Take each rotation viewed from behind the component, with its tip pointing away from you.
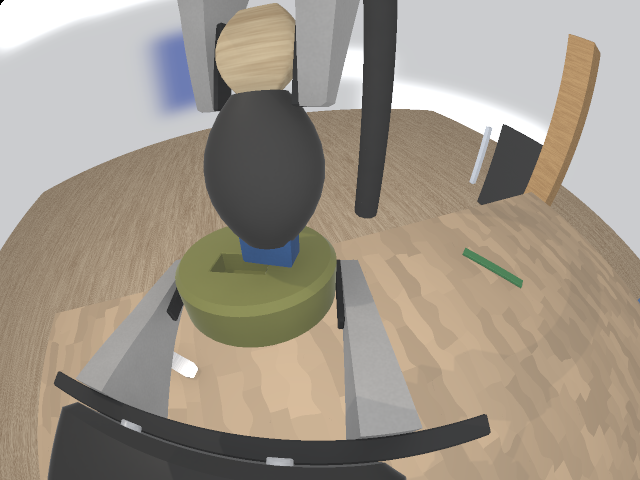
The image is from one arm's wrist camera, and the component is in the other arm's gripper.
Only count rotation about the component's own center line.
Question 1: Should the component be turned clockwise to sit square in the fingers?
Yes
